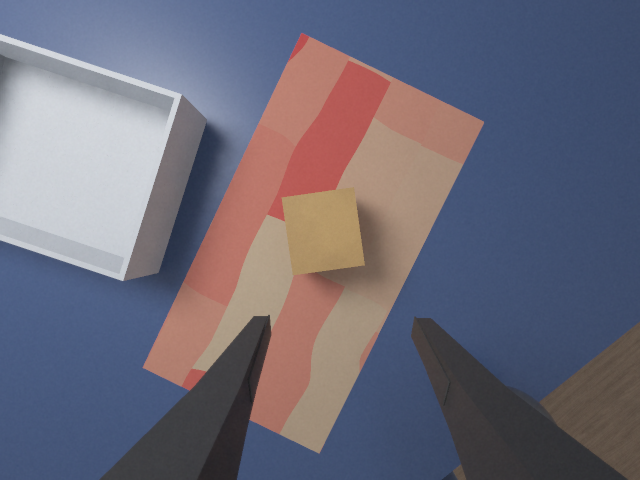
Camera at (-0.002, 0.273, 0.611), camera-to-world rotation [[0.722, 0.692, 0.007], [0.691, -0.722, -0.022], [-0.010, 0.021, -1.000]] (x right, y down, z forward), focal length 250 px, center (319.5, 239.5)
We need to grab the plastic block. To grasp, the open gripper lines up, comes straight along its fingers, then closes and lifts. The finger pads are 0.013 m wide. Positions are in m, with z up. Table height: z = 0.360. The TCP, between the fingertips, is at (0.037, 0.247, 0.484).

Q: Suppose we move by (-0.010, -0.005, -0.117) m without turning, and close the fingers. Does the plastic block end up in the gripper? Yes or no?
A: No

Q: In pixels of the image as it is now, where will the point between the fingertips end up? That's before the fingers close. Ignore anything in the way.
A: (320, 278)

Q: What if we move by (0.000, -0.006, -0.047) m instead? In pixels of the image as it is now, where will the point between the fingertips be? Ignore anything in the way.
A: (330, 307)

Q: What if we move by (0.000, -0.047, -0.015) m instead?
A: (283, 373)
